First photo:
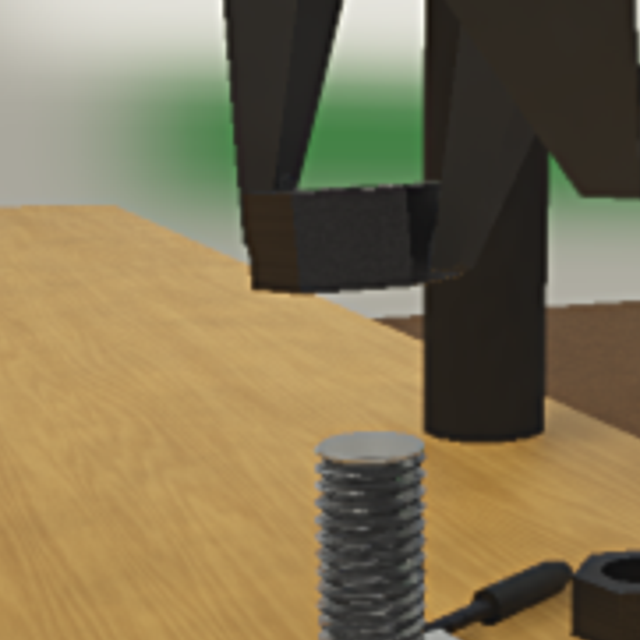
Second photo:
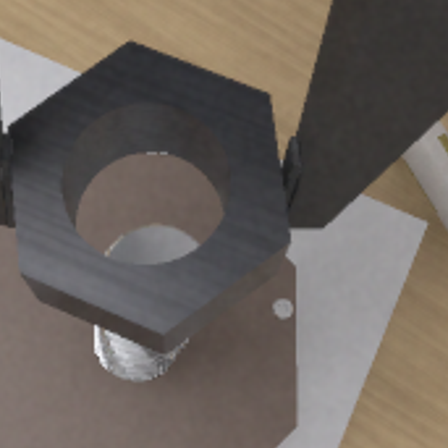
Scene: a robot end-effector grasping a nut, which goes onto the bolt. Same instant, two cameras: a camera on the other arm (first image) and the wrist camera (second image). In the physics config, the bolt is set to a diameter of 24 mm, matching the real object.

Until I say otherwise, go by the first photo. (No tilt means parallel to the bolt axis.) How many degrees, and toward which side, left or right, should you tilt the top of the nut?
4 degrees, right
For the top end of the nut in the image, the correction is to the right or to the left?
right
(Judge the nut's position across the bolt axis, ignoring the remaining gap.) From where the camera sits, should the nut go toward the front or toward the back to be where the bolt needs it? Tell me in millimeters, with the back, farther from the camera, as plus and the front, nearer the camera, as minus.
-3.7 mm
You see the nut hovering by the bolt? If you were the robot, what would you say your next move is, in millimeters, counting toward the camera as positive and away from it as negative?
+3.7 mm
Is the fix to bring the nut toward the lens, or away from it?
Toward the lens, 3.7 mm.
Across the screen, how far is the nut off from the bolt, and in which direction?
2.0 mm to the left
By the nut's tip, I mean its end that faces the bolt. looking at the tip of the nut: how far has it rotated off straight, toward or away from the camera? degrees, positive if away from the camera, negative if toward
-3°
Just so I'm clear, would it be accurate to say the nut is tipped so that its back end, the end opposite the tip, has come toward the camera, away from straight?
No
